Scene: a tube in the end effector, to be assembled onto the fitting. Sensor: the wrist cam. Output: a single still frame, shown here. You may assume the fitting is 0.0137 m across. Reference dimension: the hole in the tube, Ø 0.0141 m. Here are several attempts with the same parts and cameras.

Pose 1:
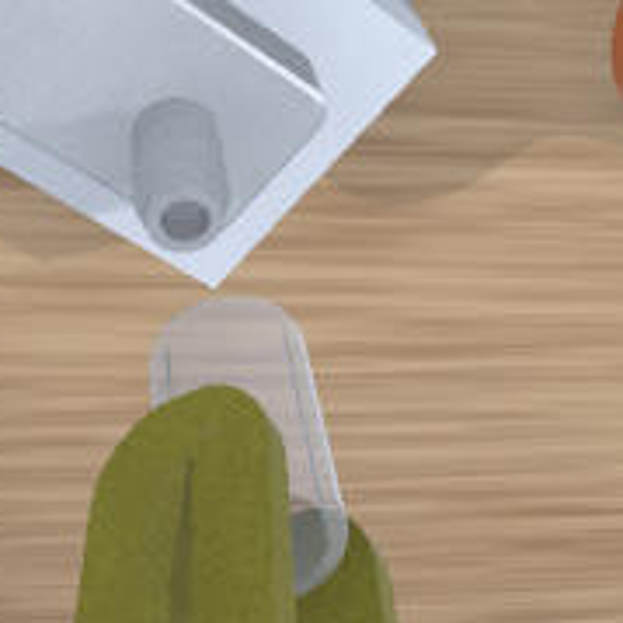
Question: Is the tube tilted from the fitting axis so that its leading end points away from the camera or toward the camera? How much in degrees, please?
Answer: 0 degrees
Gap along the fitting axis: 0.0281 m

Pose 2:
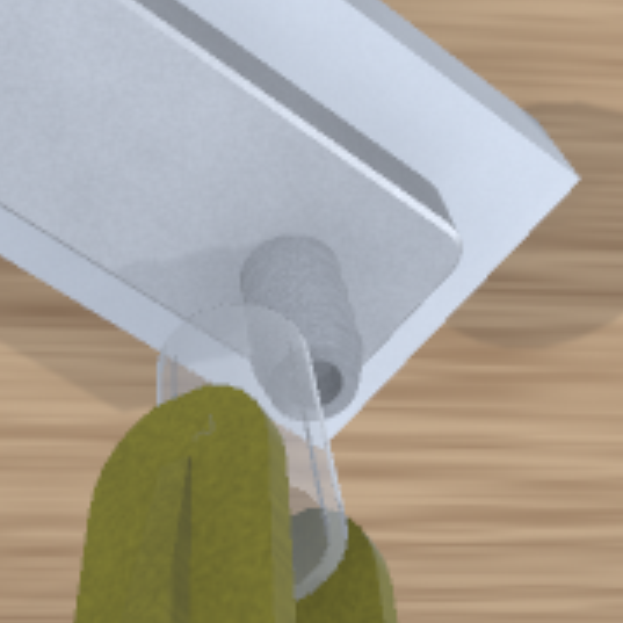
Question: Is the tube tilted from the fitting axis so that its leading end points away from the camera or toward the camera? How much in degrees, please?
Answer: 0 degrees
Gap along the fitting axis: 0.0001 m

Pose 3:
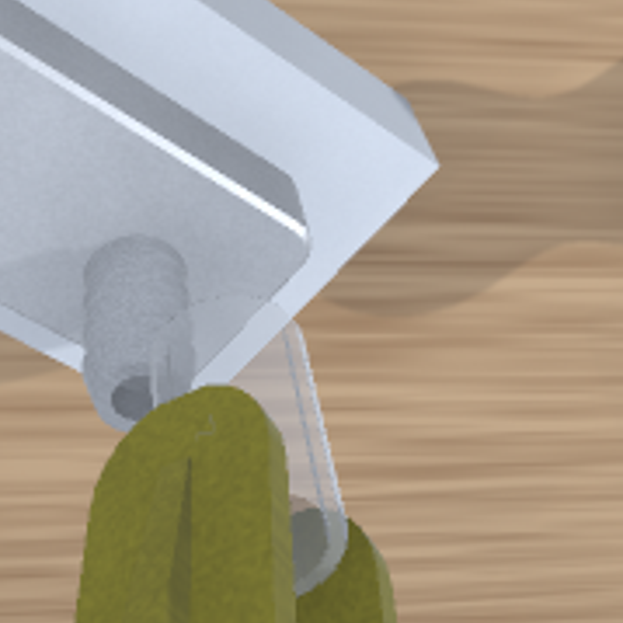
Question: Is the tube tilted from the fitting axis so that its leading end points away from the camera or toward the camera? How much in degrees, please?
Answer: 0 degrees
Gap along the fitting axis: 0.0001 m

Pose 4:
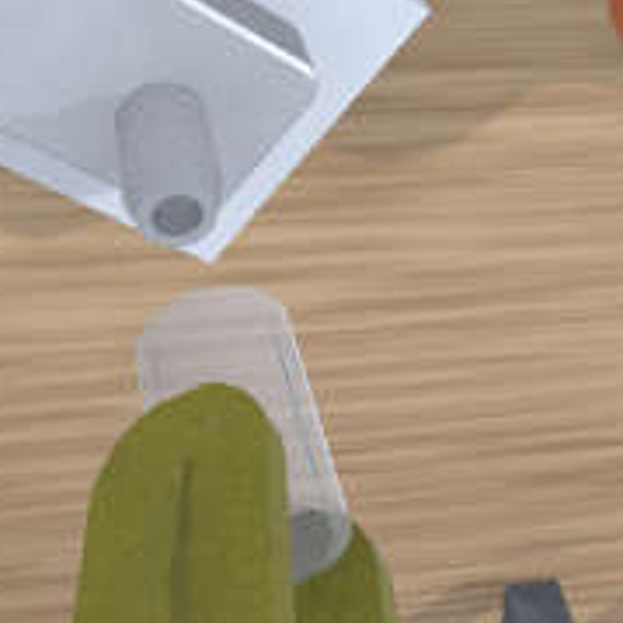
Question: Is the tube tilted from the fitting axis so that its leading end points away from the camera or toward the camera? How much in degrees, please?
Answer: Toward, 5 degrees
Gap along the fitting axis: 0.0230 m

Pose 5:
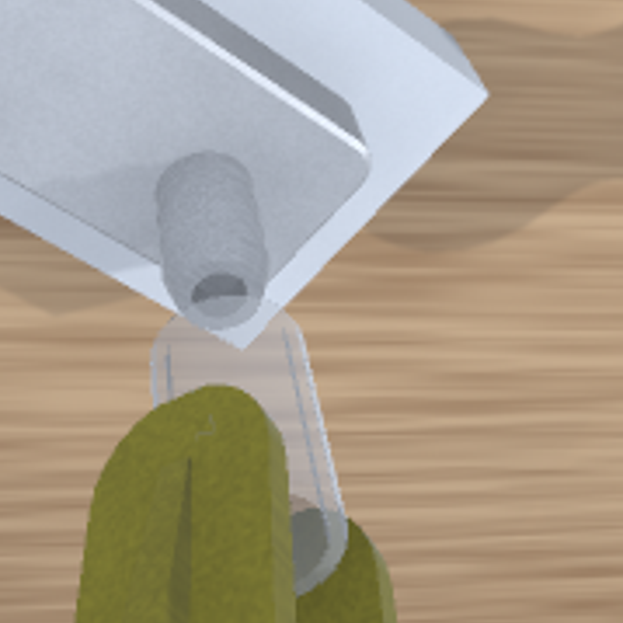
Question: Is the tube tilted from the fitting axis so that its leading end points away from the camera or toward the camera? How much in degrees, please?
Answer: 0 degrees
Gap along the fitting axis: 0.0101 m
